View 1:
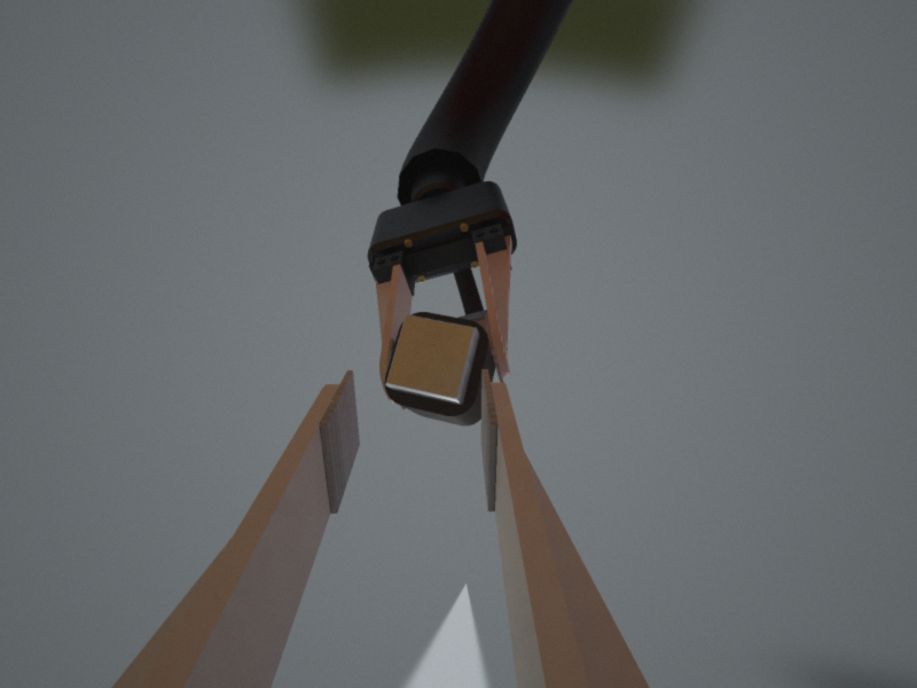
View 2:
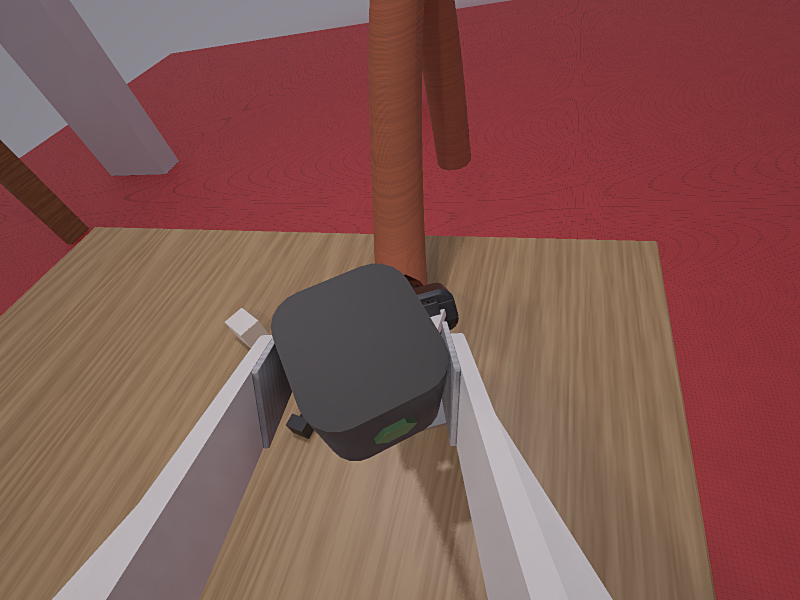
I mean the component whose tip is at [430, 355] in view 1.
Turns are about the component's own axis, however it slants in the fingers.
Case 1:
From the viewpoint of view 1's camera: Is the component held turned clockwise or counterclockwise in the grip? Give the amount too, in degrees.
Clockwise, 25°
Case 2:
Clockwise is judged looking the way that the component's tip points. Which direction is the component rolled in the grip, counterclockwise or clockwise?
Counterclockwise
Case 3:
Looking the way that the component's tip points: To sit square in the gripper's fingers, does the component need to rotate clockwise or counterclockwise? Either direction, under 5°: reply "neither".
Clockwise
